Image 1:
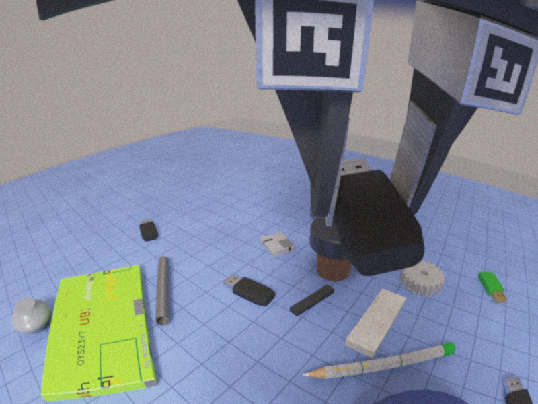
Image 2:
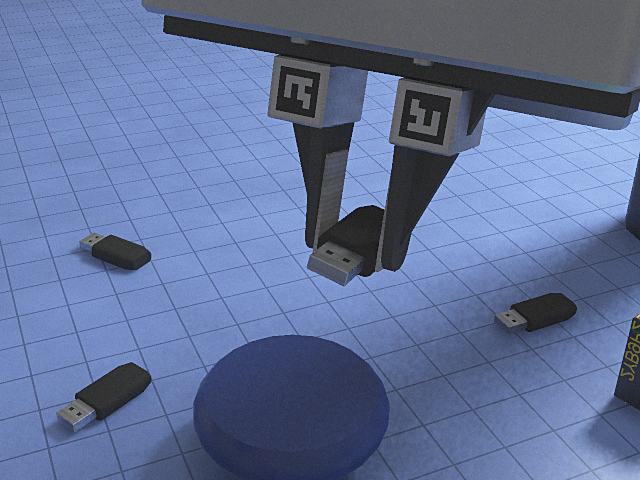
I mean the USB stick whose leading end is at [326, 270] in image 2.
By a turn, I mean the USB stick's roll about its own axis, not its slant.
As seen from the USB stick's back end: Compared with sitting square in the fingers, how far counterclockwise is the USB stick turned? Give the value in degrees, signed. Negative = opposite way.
11.0

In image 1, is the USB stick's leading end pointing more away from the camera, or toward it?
away

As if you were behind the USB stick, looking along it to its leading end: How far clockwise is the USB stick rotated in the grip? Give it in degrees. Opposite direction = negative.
-11.0

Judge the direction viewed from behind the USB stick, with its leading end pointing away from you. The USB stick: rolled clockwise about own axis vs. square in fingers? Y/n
no
